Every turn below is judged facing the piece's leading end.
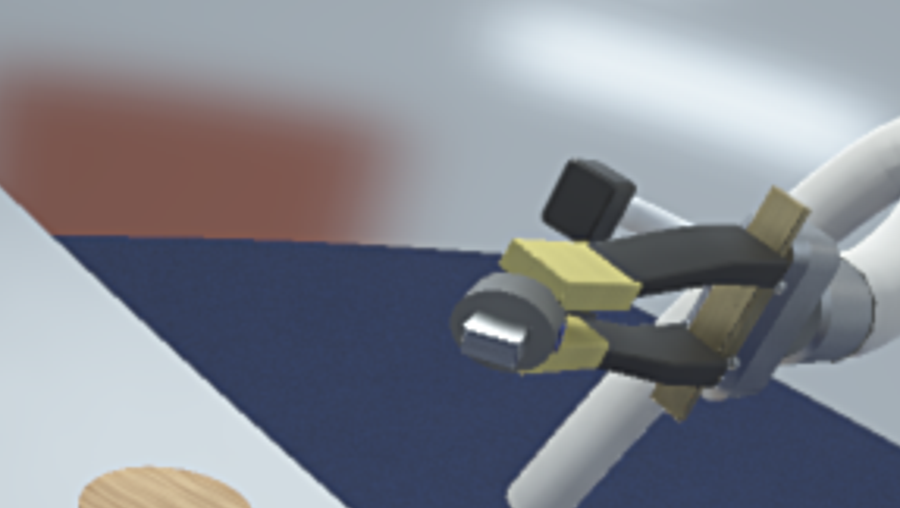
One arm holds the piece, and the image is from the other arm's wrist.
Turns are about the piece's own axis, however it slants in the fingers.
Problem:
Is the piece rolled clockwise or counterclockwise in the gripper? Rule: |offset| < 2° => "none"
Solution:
counterclockwise

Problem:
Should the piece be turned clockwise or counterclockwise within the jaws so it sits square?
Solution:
clockwise

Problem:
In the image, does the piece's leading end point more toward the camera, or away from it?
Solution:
toward
